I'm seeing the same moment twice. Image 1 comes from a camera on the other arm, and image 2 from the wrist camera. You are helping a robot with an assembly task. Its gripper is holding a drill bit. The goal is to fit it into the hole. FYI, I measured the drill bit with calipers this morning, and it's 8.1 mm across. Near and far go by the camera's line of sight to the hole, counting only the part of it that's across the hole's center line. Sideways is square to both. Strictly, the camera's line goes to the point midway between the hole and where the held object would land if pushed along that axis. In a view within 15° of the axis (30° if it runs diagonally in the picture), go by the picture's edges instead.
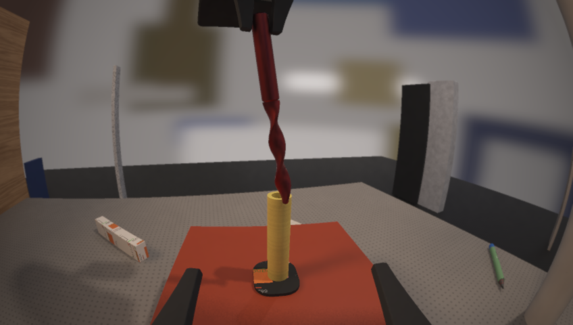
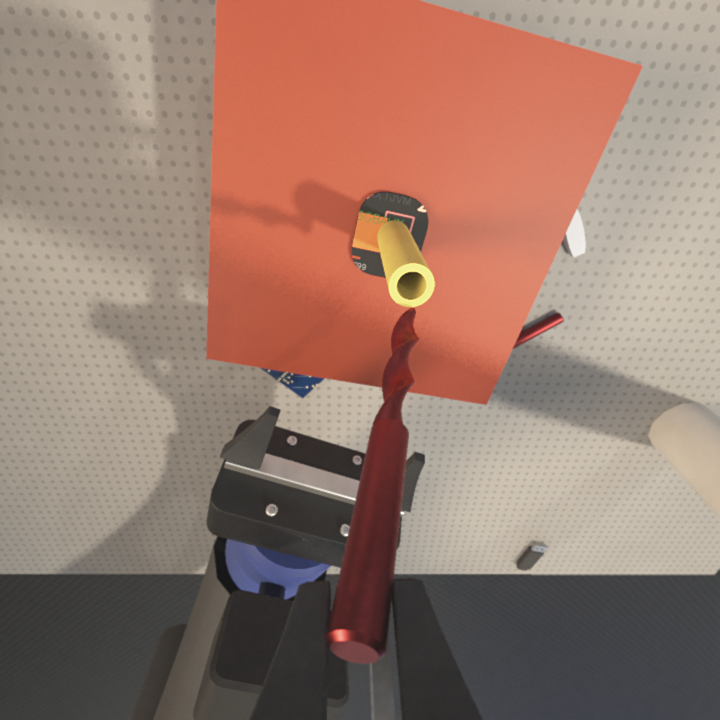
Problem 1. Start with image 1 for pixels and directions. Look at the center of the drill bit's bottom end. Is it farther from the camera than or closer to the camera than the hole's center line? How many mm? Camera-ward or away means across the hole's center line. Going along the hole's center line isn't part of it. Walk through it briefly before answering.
Image 1: leading end at (285, 200), hole at (279, 195)
Image 2: leading end at (408, 318), hole at (411, 285)
Let g be the gap along the axis, d the offset away from image 1's camera, and s the offset to the right in image 1
s ≈ 3.3 mm
In image 1 it looks -2.6 mm out along the axis: 0.94 g + 0.35 d = -2.6
In image 2 it looks 9.0 mm out along the axis: 0.38 g - 0.67 d + 0.64 s = 9.0
Solving: g = 0.9 mm, d = -9.8 mm
Final answer: closer, 9.8 mm
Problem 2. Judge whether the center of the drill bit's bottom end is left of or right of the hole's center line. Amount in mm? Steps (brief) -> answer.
Leading end at (285, 200), hole at (279, 195)
Gap along the axis ≈ 0.9 mm
Pushed straight in, it lands at (285, 202)
Its miss has a component of 6.1 px right
Scale that way ≈ 1.85 px/mm
Offset = 6.1 / 1.85 = 3.3 mm
Final answer: right, 3.3 mm
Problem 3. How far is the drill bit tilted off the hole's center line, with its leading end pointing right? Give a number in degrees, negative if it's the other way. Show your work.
Leading end at (285, 200)
50 mm back along its center line: (271, 102)
If it were straight, that would be at (288, 101)
The difference has a component of 17.3 px left
At about 2.15 px/mm, that's 17.3 / 2.15 = 8.0 mm
Its tail end leans asin(8.0 / 50) = 9° that way, so its leading end points right
Final answer: +9
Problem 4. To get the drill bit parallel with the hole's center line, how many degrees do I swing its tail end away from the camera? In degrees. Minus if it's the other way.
+7
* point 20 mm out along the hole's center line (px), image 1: (280, 160)
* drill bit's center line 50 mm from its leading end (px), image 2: (390, 428)
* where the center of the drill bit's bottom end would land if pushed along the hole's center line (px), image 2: (408, 317)
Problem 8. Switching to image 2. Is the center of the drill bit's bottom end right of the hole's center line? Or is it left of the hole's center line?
left
